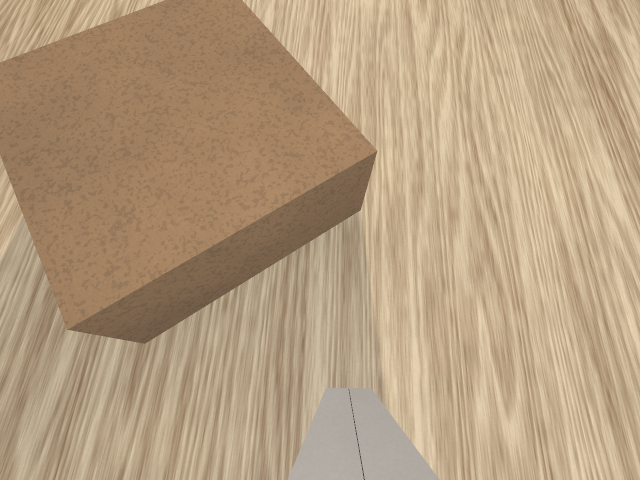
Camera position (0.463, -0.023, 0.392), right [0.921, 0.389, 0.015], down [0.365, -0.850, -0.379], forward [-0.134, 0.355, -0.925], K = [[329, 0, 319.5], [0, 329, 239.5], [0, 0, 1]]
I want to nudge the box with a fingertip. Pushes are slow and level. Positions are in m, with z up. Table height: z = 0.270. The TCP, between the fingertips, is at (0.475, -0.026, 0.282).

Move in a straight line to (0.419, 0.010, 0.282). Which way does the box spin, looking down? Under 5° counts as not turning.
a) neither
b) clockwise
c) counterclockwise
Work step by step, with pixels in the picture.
The push goes from (347, 403) to (239, 232).
In the picture, it goes mostly up.
The center of mass is at (186, 149). Projected to the push's height, it's at (193, 161).
The push's line passes through the center of mass.
Pushing up, through the center of mass, slides it with almost no turn.
Answer: a

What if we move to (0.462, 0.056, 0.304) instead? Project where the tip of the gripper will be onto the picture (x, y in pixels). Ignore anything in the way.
(406, 137)

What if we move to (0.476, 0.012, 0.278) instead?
(387, 292)

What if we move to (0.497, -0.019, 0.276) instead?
(418, 406)

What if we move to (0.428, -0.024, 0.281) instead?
(217, 332)

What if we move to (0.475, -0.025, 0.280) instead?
(348, 398)
